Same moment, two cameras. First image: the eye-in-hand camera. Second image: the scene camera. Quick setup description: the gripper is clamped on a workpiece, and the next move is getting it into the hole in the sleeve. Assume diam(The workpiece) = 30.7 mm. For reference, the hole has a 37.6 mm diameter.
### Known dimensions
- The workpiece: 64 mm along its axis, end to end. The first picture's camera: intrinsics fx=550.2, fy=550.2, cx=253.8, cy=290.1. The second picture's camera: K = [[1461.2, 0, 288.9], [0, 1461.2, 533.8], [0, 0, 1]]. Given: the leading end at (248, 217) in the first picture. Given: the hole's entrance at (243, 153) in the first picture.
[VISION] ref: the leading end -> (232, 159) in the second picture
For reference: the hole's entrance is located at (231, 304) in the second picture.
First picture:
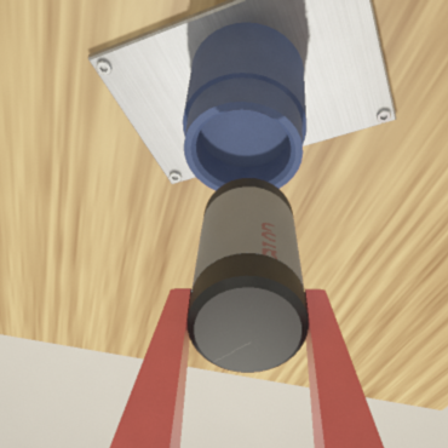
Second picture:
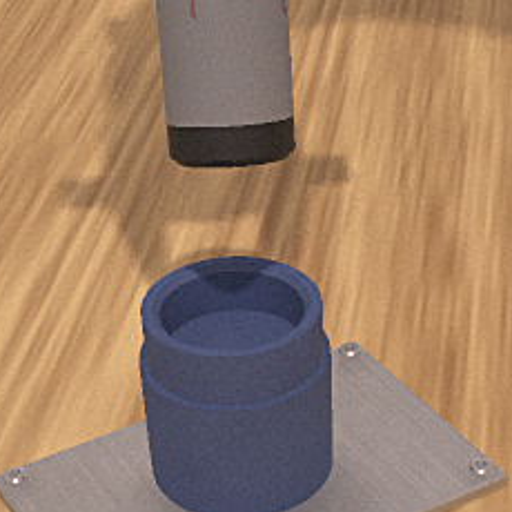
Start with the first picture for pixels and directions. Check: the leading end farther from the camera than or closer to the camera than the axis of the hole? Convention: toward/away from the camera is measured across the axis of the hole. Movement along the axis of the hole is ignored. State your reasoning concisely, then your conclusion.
The first picture: leading end at (248, 217), hole at (243, 153)
The second picture: leading end at (232, 159), hole at (231, 304)
Let g be the gap along the axis, d the offset away from the first picture's camera, and s the offset to the right in the first picture
s ≈ 3.1 mm
In the first picture it looks 21.2 mm out along the axis: 0.64 g + 0.77 d - 0.01 s = 21.2
In the second picture it looks 34.4 mm out along the axis: 0.84 g - 0.54 d + 0.02 s = 34.4
Solving: g = 38.2 mm, d = -4.2 mm
Final answer: closer

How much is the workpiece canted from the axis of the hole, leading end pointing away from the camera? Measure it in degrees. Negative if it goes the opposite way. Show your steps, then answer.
If it were straight, the workpiece would be seen about 46° from end-on
It's seen about 26° from end-on
Its rear end leans 46 - 26 = 20° closer to the camera, so its leading end points farther from the camera
Final answer: 20

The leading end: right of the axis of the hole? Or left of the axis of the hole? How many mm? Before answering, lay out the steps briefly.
Leading end at (248, 217), hole at (243, 153)
Gap along the axis ≈ 38.3 mm
Pushed straight in, it lands at (251, 145)
Its miss has a component of 8.1 px right
Scale that way ≈ 2.57 px/mm
Offset = 8.1 / 2.57 = 3.2 mm
Final answer: right, 3.2 mm
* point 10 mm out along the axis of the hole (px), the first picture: (242, 170)
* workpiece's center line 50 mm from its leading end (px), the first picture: (248, 300)
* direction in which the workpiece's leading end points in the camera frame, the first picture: [-0.01, -0.56, 0.83]
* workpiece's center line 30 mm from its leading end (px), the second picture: (223, 28)
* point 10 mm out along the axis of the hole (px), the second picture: (228, 270)
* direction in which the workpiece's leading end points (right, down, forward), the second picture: [0.06, 0.92, 0.38]
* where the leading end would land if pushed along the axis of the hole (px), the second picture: (242, 294)
